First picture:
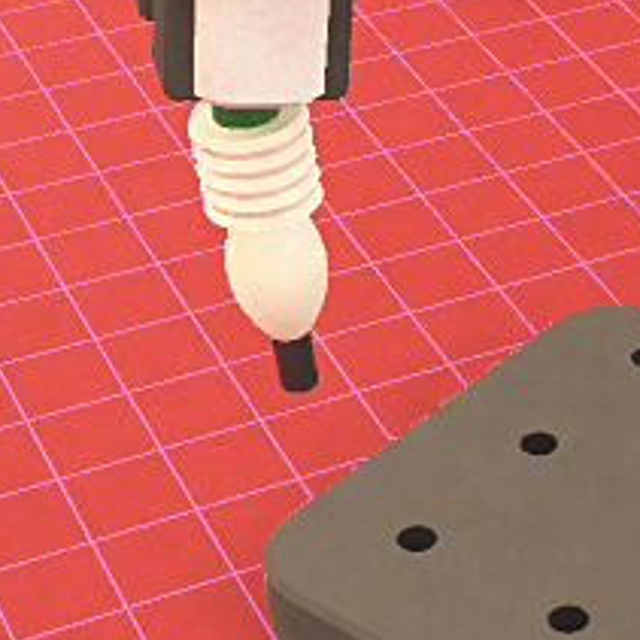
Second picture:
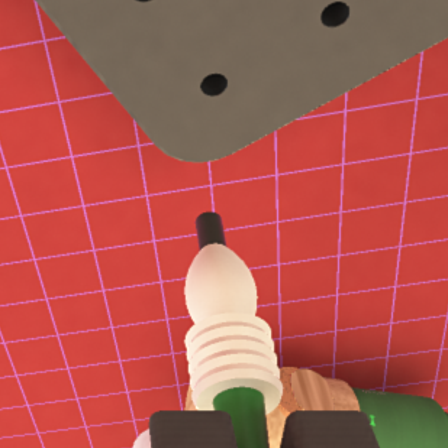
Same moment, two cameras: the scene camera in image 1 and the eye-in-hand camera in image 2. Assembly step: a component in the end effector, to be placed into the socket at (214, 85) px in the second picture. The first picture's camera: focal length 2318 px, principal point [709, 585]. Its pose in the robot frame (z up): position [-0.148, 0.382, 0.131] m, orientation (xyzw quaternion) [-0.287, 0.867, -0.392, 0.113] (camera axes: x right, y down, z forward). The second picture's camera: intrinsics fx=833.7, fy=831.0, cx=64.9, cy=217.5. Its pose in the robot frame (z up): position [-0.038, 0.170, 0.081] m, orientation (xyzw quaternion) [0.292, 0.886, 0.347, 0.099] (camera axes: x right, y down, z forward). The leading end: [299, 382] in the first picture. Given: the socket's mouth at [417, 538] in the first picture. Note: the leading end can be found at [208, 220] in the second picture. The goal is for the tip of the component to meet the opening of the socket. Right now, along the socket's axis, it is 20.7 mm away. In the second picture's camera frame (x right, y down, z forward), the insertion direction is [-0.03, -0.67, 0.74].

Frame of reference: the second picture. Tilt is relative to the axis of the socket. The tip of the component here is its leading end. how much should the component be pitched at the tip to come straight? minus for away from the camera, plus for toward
-3°
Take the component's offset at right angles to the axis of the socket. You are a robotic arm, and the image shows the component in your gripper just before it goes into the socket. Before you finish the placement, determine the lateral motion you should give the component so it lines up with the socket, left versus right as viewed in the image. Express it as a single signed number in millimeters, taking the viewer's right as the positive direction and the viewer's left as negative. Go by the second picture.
+6 mm
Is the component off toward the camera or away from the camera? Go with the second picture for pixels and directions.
away from the camera
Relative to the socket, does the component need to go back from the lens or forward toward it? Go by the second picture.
Forward toward the lens, 9 mm.
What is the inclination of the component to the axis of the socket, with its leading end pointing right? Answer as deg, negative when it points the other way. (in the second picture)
3
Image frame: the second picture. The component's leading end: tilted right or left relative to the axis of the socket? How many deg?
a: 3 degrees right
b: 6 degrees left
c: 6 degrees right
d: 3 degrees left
a
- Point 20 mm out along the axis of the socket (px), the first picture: [406, 388]
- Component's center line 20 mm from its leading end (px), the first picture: [266, 212]
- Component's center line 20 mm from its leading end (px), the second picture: [226, 329]
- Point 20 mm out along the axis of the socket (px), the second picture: [236, 163]
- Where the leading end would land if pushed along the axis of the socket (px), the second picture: [189, 136]
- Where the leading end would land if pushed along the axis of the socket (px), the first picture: [317, 538]
